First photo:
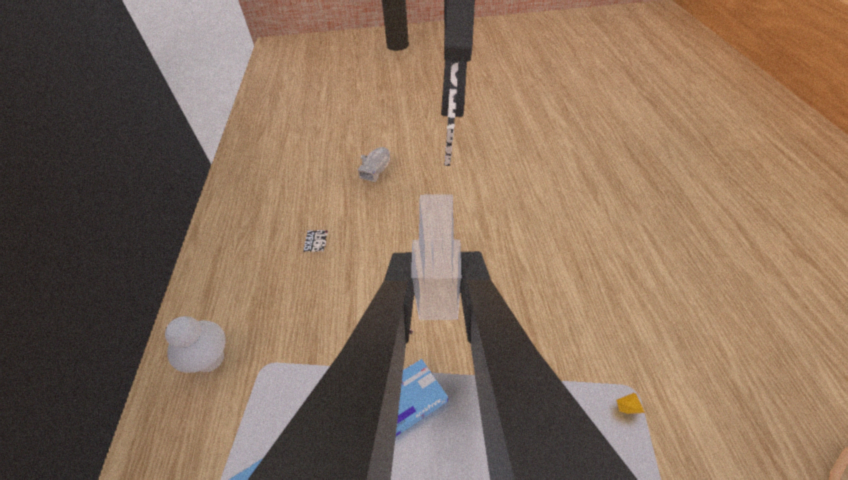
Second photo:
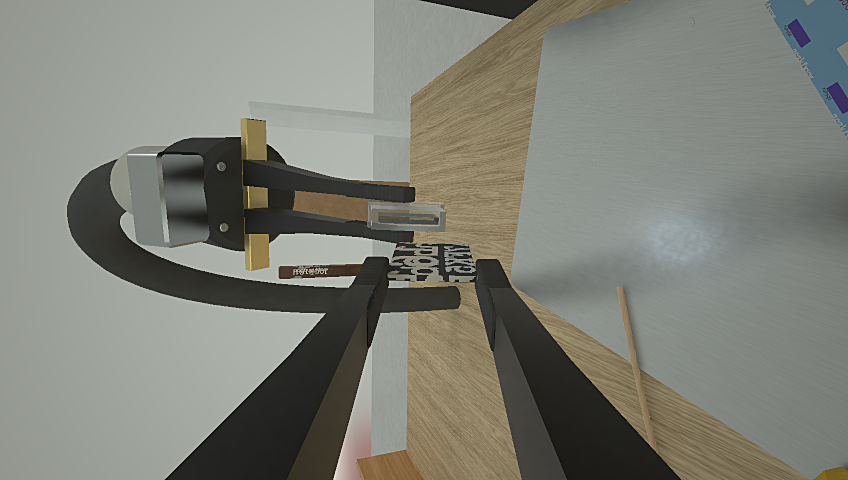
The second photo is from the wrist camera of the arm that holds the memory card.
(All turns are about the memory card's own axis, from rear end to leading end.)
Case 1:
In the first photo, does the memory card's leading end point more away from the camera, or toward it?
toward
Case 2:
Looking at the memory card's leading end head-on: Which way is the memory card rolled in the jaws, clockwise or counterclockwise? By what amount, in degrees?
0°
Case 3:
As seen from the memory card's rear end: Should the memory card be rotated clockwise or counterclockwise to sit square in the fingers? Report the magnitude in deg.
0°
